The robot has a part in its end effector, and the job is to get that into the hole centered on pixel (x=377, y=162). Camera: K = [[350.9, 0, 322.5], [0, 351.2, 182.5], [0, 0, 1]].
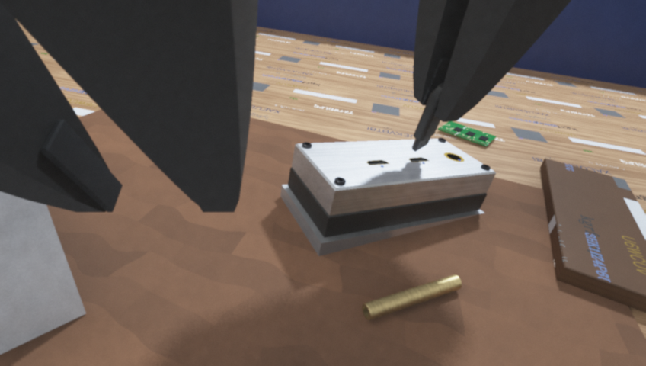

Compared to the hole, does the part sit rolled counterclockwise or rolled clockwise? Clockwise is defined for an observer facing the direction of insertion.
Counterclockwise

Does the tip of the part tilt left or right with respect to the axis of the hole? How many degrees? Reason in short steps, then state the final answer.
Tip at (418, 146)
30 mm back along its center line: (436, 106)
If it were straight, that would be at (434, 101)
The difference has a component of 2.8 px right
At about 1.73 px/mm, that's 2.8 / 1.73 = 1.6 mm
Its back end leans asin(1.6 / 30) = 3° that way, so its tip points left
So: 3° left

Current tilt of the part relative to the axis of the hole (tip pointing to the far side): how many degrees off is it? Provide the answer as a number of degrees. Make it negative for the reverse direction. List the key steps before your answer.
If it were straight, the part would be seen about 70° from end-on
It's seen about 57° from end-on
Its back end leans 70 - 57 = 13° to the near side, so its tip points to the far side
So: 13

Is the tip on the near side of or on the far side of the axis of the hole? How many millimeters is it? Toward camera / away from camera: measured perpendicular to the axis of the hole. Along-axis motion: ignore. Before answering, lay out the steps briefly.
Tip at (418, 146), hole at (377, 162)
Gap along the axis ≈ 9.4 mm
Pushed straight in, it lands at (414, 159)
Its miss has a component of 13.5 px to the far side
Scale that way ≈ 0.62 px/mm
Offset = 13.5 / 0.62 = 21.8 mm
So: 21.8 mm to the far side

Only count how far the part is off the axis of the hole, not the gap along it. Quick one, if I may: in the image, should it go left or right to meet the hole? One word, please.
left

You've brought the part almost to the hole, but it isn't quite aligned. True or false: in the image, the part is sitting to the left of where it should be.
False
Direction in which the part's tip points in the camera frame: [-0.15, 0.71, 0.69]
